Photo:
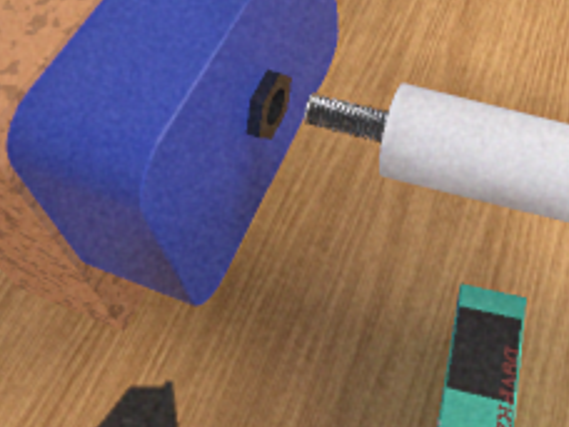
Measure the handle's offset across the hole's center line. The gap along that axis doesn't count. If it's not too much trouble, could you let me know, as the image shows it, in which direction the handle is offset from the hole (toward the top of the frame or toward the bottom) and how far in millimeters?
Toward the top of the frame, 1.9 mm
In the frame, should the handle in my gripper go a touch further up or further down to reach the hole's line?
down
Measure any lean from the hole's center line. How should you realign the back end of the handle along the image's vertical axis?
Tilt it down
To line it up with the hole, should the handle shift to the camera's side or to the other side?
the other side
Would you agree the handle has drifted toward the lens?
Yes
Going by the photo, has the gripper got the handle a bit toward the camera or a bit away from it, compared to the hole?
A bit toward the camera, 5.9 mm.
